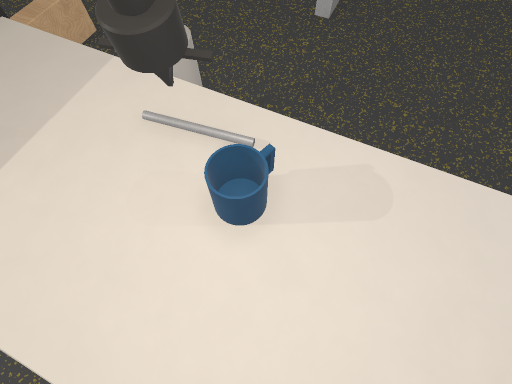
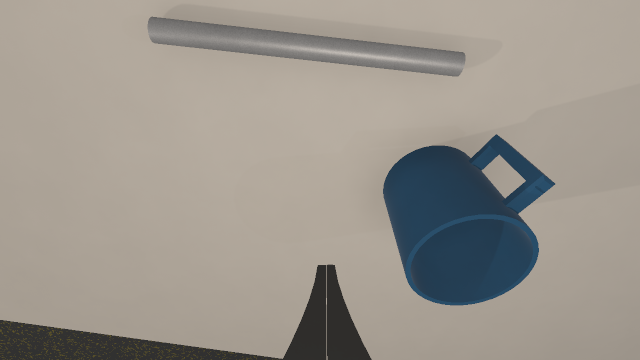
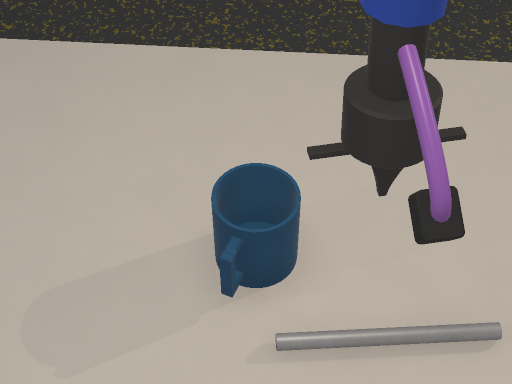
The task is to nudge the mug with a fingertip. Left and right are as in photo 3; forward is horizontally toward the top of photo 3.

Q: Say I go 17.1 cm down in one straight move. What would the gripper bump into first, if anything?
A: The table
